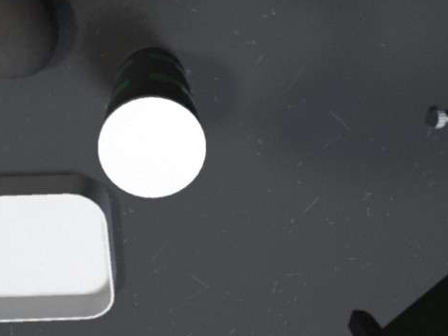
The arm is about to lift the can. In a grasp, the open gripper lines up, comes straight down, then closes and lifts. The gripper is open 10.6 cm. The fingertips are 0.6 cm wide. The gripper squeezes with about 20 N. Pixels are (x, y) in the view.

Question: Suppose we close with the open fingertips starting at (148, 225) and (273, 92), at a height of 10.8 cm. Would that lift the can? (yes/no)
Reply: no
